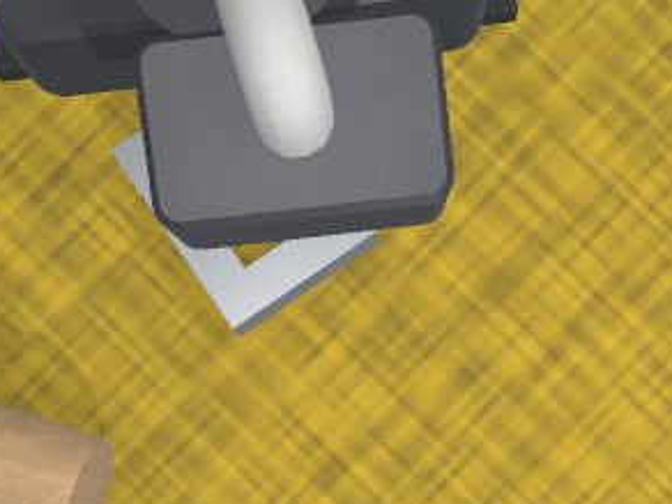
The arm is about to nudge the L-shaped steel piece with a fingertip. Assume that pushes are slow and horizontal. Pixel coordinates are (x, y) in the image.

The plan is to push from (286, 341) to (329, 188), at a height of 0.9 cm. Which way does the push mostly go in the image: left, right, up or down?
up

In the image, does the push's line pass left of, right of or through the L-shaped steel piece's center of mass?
Right of it

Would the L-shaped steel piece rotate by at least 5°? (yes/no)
yes
